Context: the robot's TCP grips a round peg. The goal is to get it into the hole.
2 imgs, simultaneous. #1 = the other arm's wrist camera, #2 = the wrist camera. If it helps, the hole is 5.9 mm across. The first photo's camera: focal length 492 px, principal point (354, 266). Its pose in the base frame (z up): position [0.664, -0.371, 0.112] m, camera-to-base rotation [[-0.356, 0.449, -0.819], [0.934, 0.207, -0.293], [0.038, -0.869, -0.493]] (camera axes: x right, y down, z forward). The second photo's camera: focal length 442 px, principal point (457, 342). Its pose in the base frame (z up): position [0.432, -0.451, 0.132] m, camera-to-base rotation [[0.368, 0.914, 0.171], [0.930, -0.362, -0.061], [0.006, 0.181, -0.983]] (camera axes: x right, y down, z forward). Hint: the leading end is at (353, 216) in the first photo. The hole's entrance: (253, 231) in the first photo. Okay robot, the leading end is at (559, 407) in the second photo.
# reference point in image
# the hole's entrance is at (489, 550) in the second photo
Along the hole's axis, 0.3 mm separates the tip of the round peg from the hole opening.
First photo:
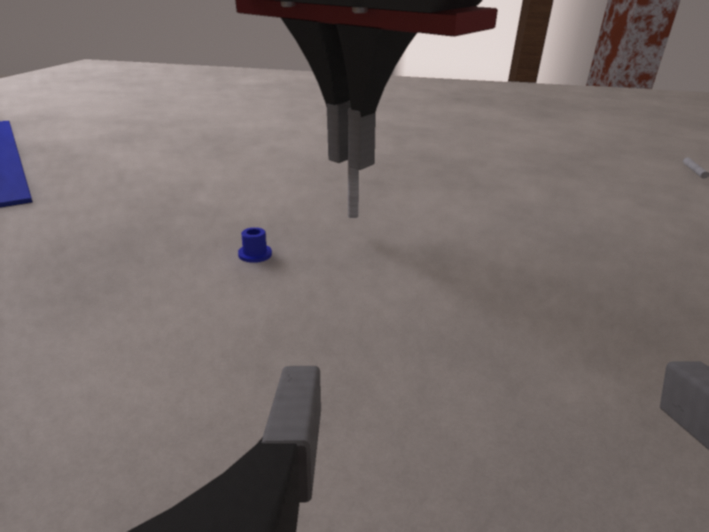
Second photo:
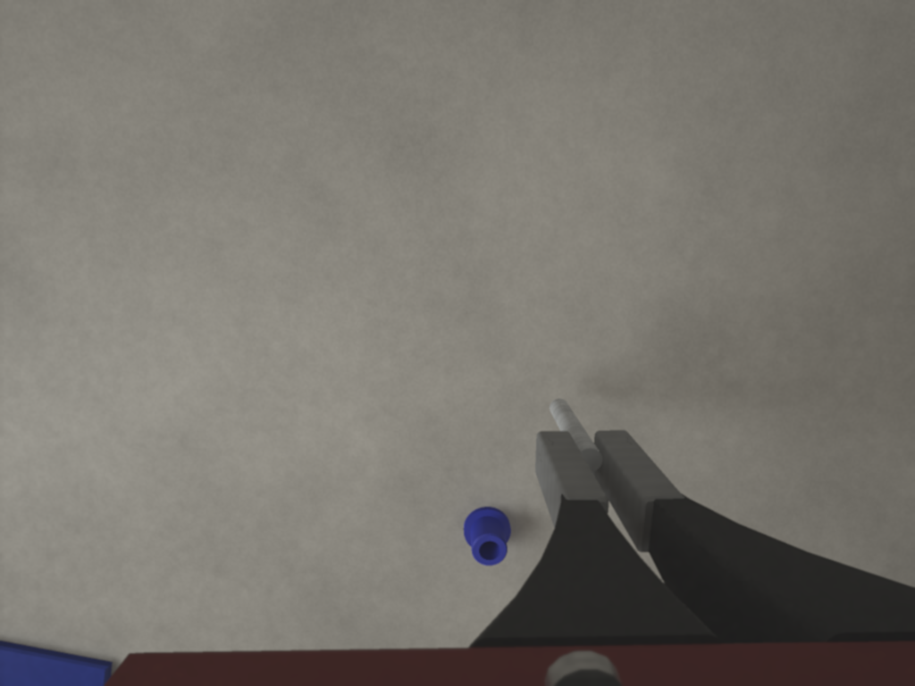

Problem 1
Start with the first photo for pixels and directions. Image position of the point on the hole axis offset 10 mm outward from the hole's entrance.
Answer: (251, 209)

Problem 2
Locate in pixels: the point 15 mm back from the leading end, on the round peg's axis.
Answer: (353, 183)

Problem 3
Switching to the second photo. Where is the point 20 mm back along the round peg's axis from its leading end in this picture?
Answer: (576, 437)

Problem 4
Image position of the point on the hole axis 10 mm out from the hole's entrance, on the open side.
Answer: (492, 576)

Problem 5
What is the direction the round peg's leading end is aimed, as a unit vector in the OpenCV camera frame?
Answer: [0.04, -0.18, 0.98]

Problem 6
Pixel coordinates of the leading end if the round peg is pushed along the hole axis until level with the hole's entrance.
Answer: (558, 407)

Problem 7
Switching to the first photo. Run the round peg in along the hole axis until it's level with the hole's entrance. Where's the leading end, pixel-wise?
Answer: (353, 216)

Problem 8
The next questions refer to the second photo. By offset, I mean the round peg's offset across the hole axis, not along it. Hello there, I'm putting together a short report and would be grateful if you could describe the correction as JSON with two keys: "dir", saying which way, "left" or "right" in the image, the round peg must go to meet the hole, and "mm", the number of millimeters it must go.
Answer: {"dir": "left", "mm": 29}

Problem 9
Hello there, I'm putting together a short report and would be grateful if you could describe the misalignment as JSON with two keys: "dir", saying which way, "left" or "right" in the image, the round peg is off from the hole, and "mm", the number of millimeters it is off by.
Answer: {"dir": "right", "mm": 29}

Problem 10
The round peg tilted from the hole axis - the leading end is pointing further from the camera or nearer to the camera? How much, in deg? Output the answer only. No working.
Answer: 1° further

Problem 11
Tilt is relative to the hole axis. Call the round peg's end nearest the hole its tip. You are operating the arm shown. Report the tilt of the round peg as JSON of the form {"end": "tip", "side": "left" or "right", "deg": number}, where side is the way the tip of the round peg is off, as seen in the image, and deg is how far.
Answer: {"end": "tip", "side": "right", "deg": 2}

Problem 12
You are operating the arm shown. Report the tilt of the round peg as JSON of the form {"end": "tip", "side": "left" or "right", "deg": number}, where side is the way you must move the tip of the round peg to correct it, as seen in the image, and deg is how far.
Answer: {"end": "tip", "side": "left", "deg": 2}

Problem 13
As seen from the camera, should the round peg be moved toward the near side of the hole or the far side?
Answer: far

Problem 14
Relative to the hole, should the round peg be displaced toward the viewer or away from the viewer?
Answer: Away from the viewer

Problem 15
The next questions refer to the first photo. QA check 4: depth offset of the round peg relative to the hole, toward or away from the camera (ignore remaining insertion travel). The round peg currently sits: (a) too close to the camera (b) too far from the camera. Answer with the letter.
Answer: b

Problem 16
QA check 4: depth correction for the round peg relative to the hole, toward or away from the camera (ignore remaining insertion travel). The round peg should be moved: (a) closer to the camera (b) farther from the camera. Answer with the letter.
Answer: a
